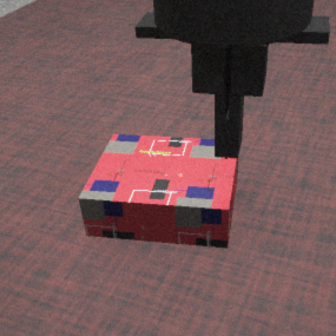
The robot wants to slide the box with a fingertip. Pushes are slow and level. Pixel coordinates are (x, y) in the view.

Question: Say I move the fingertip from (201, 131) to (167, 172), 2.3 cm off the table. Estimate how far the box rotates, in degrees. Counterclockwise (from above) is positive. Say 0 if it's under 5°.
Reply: 0
